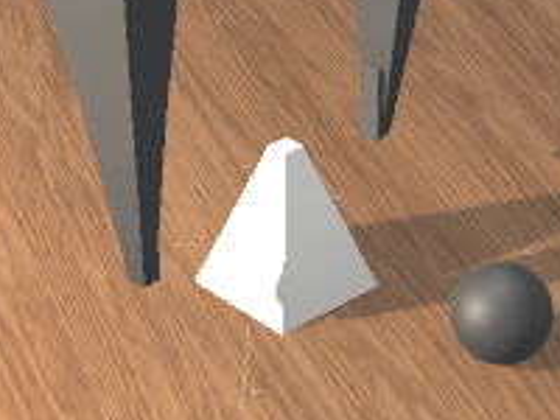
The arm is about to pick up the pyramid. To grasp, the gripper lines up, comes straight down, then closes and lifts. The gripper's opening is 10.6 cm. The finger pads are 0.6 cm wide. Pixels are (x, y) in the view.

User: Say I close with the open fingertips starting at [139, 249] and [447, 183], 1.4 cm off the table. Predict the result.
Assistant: It slips out as the fingers close.
